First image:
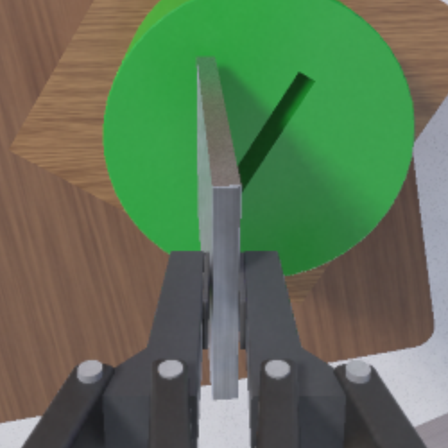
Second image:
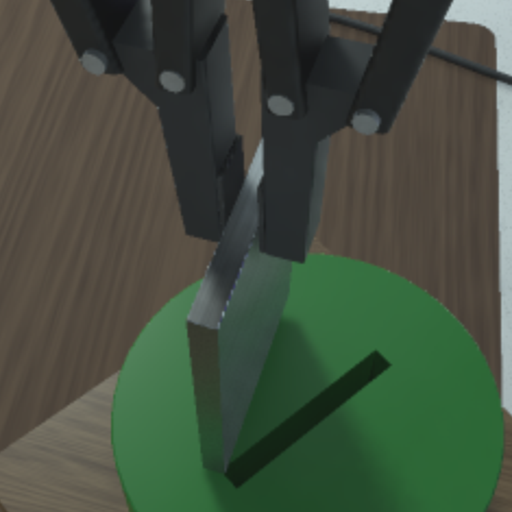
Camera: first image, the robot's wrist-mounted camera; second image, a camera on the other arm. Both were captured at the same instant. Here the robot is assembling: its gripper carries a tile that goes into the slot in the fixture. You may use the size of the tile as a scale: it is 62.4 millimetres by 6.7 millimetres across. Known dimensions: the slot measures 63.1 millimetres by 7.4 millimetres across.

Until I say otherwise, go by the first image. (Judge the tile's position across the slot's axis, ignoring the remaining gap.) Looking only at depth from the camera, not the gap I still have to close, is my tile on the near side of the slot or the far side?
It's on the near side.
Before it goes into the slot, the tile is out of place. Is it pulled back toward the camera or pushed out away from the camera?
Pulled back
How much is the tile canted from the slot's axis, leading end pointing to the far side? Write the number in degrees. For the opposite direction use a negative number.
-6
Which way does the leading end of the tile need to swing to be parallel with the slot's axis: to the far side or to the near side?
far side
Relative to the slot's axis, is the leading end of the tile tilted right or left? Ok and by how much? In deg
left, 2°
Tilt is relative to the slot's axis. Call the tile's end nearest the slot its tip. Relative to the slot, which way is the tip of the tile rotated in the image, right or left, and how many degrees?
Left, 2 degrees
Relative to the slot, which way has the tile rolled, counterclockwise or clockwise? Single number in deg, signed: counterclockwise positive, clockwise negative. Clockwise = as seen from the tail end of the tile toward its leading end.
31
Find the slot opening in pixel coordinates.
(262, 145)
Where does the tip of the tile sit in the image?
(206, 135)
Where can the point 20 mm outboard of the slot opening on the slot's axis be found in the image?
(267, 165)
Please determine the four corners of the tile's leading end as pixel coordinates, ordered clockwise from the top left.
(196, 56), (215, 56), (214, 208), (197, 209)
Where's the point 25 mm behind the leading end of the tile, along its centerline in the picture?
(209, 167)
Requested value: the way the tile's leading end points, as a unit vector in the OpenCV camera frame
[-0.08, -0.32, 0.94]
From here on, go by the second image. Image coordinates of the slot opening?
(309, 415)
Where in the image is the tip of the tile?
(248, 376)
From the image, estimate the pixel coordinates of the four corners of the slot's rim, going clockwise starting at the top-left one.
(220, 470), (375, 349), (392, 365), (237, 489)
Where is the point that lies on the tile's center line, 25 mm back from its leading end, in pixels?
(248, 341)
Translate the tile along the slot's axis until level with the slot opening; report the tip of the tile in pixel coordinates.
(248, 381)
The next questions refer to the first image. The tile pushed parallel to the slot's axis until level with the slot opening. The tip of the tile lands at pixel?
(206, 132)
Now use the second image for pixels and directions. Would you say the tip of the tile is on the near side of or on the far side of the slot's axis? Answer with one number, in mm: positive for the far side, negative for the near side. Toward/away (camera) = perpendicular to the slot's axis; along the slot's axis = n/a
10.4
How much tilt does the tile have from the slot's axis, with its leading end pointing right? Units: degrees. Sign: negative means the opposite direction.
-1
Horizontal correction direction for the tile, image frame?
right
